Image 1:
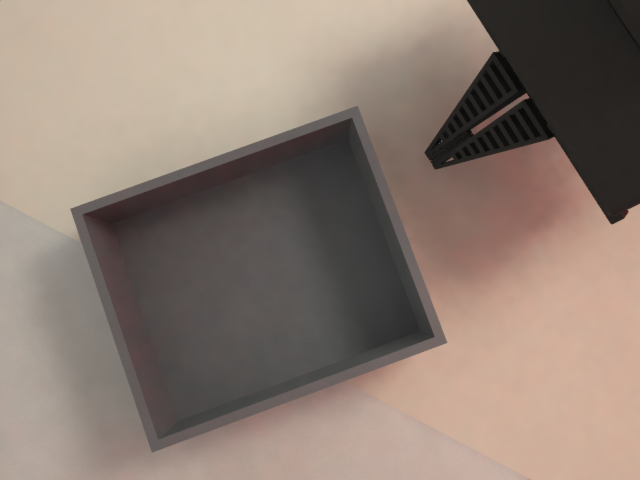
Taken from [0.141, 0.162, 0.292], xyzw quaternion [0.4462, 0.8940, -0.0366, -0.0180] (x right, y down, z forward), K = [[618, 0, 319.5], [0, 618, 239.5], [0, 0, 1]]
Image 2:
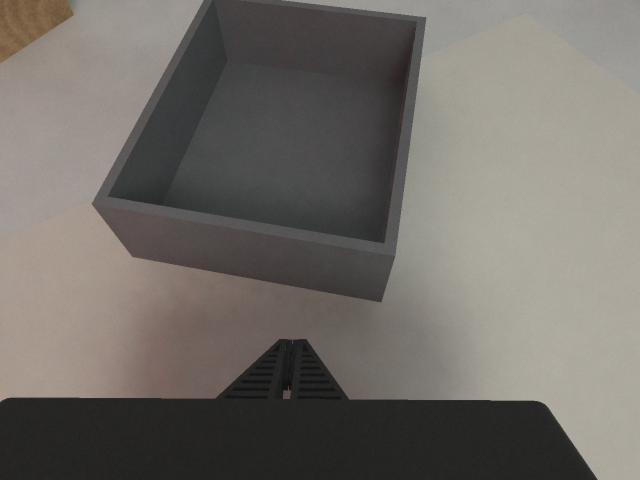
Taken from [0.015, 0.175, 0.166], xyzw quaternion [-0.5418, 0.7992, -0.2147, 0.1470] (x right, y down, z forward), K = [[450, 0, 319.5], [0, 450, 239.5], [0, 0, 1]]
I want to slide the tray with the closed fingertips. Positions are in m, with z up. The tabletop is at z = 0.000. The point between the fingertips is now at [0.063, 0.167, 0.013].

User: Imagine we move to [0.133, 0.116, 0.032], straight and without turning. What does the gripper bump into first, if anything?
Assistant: The tray

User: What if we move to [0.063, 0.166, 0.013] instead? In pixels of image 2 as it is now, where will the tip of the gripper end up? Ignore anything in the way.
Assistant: [295, 343]
